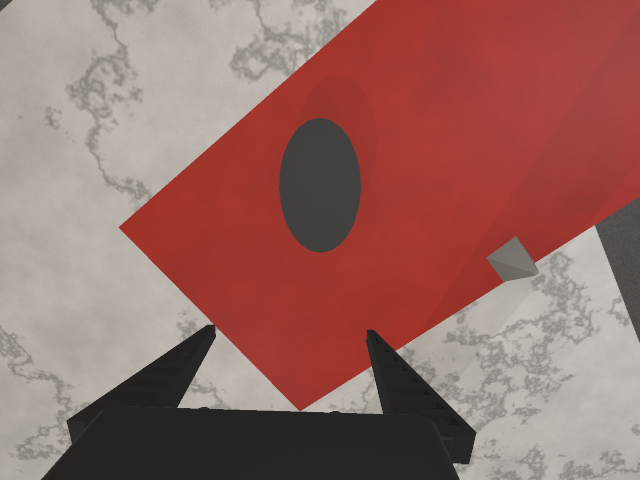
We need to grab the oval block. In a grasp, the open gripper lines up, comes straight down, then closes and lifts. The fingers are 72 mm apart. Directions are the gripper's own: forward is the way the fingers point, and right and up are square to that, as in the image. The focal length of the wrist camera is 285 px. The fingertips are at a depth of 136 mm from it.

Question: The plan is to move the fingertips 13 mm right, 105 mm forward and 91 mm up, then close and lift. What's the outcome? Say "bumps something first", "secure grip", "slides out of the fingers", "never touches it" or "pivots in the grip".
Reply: secure grip

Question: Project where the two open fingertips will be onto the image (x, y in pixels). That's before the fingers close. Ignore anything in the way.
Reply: (275, 143) and (371, 147)

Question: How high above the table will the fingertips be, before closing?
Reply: 7 mm
